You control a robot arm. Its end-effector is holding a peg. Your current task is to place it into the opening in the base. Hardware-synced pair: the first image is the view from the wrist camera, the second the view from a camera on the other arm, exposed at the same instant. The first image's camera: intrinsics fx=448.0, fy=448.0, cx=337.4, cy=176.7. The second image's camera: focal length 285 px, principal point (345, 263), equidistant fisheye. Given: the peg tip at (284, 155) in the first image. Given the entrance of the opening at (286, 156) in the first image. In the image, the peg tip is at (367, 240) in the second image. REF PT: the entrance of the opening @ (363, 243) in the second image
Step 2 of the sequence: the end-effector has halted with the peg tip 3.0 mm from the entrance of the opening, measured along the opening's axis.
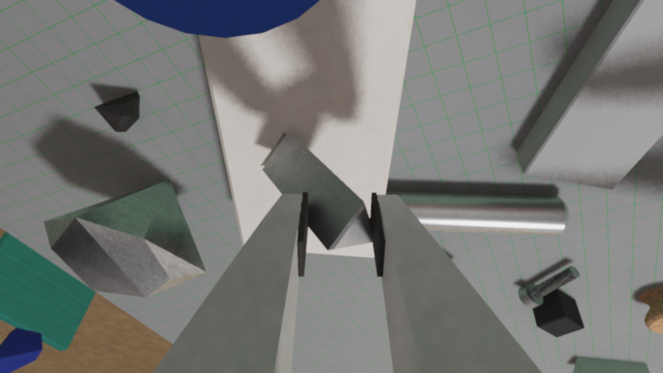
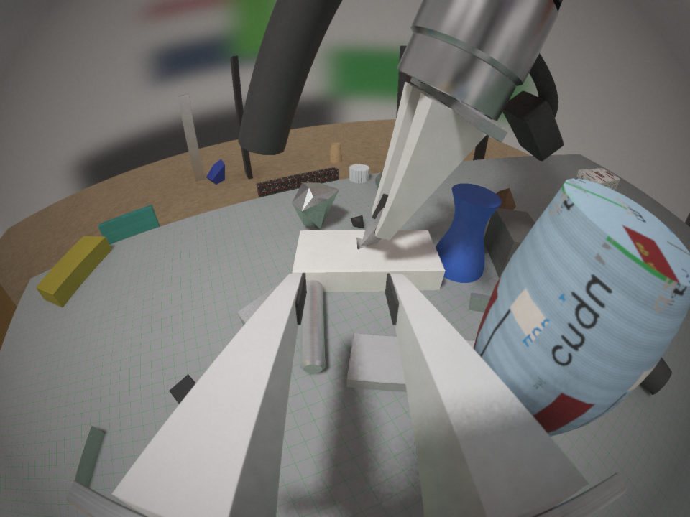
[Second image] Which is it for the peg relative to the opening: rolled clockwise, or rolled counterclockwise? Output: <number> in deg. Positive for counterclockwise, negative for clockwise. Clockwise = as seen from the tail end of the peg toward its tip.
-13
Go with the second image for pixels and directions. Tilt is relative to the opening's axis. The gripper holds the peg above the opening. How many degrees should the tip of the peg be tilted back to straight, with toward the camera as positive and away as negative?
+32°
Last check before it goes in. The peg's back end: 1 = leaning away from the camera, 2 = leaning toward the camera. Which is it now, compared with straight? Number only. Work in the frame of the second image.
2
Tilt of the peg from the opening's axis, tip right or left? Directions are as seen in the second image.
left
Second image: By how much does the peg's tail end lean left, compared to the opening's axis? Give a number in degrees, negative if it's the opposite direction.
-16
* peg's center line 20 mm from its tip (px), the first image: (313, 185)
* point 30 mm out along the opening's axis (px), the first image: (269, 230)
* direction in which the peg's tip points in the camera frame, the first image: [-0.49, -0.46, 0.74]
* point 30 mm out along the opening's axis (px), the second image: (364, 211)
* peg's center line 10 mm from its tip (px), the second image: (371, 235)
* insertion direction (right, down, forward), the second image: [0.00, 0.76, 0.65]
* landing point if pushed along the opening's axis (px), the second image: (367, 243)
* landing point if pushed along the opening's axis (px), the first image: (286, 148)
